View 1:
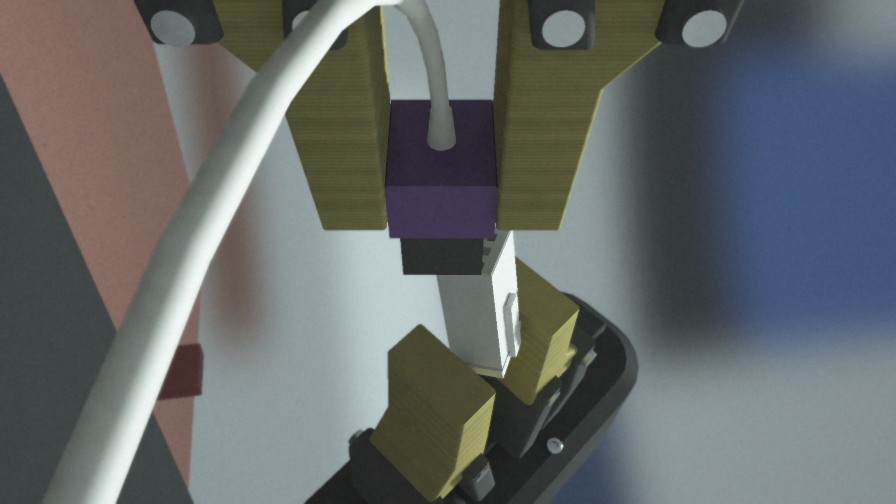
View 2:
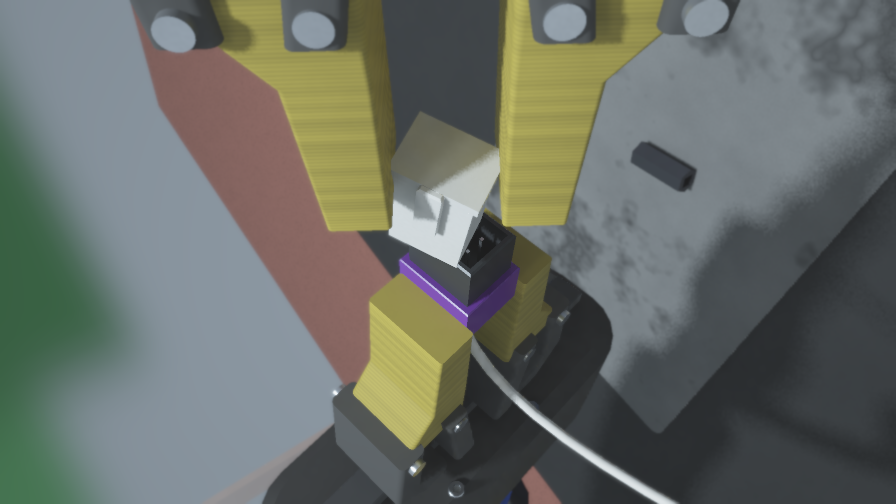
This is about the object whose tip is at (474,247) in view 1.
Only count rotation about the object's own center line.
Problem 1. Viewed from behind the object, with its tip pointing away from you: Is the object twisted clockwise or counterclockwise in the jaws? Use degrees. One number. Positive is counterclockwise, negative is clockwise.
-27.2
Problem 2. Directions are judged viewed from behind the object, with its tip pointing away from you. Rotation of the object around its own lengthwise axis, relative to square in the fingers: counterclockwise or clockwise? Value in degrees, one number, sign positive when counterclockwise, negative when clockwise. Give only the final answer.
-27.2
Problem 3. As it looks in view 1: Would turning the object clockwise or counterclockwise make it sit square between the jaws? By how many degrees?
clockwise, 27.2°
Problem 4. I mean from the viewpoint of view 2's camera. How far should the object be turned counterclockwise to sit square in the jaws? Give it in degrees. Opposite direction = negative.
+27.2
